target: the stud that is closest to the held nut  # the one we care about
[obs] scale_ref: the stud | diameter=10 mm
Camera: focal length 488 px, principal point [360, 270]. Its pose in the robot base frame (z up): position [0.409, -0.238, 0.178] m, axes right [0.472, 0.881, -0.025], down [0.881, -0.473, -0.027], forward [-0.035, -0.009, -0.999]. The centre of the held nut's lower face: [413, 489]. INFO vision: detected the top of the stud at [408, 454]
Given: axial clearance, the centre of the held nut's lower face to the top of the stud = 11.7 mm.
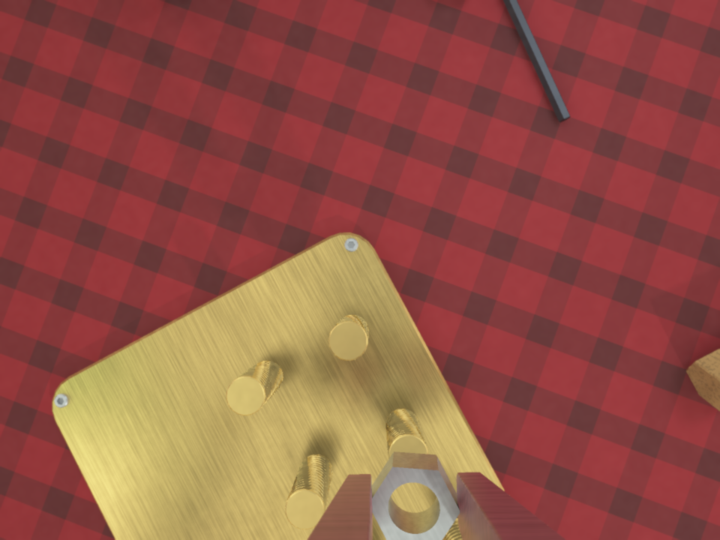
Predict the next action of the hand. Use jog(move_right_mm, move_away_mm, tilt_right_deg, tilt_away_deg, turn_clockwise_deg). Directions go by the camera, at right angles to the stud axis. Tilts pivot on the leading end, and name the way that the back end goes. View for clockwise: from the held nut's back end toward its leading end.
jog(0.5, -3.3, 5, -1, 0)
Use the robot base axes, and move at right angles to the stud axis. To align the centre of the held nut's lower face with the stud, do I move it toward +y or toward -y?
+y
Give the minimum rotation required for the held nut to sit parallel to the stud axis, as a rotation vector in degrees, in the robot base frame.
[-5, 0, 0]
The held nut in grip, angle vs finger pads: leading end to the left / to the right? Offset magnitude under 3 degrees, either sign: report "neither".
Right
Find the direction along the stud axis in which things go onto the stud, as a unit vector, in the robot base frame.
[0.00, 0.00, -1.00]
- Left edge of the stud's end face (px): [389, 458]
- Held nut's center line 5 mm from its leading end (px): [413, 499]
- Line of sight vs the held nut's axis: 25 degrees
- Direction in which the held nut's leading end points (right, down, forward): [0.10, -0.01, 0.99]
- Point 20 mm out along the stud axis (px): [415, 489]
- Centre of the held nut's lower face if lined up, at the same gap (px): [412, 473]
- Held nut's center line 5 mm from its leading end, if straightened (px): [415, 499]
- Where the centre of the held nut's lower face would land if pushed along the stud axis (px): [409, 468]
